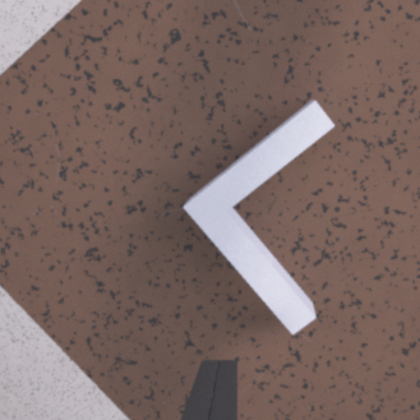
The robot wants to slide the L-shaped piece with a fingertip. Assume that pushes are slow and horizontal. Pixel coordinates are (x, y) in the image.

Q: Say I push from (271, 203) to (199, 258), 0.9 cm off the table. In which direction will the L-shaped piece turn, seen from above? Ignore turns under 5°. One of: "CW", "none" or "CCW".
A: none
